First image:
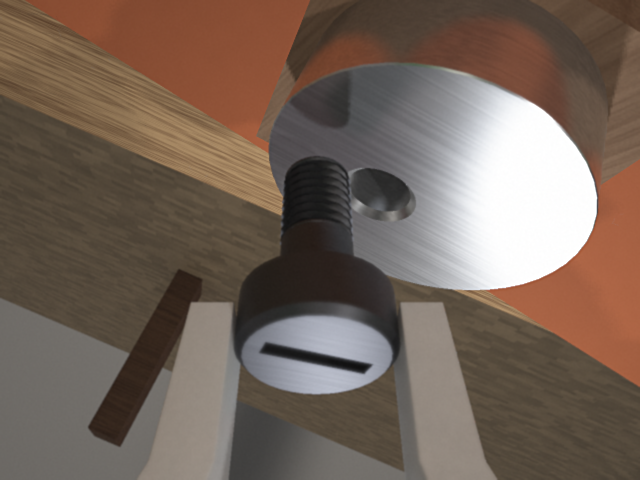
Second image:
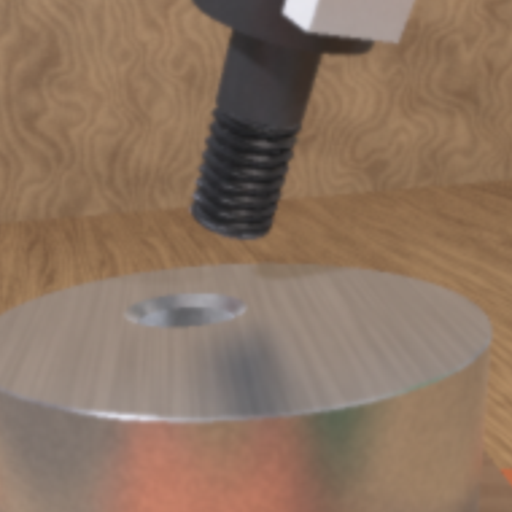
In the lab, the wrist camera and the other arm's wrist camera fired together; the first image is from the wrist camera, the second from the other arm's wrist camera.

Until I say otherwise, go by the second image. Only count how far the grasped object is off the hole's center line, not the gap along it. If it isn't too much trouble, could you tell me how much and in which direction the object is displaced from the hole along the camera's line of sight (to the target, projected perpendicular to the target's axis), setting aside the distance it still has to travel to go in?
17 mm away from the camera

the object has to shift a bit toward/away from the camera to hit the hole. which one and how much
toward, 17 mm

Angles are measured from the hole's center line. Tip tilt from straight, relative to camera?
15° away from the camera.

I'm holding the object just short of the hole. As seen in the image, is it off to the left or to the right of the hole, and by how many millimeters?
To the right, 9 mm

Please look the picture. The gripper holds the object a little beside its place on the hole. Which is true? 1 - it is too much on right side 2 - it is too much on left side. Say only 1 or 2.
1

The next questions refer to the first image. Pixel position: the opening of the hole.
(376, 196)

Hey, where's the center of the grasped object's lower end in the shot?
(316, 180)

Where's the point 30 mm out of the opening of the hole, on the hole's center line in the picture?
(341, 289)

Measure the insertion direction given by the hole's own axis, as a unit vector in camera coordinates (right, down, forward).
[0.34, -0.79, 0.51]

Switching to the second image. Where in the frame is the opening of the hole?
(185, 309)

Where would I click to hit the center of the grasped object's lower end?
(230, 220)

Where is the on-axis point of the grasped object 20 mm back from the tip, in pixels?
(258, 114)

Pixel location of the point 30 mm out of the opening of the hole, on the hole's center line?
(174, 127)

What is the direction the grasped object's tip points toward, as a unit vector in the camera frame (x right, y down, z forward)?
[-0.22, 0.76, 0.62]

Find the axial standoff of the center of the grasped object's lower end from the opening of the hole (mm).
12

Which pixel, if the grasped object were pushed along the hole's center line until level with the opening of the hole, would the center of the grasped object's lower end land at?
(232, 282)

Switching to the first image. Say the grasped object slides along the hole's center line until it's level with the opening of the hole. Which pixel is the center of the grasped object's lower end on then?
(332, 146)
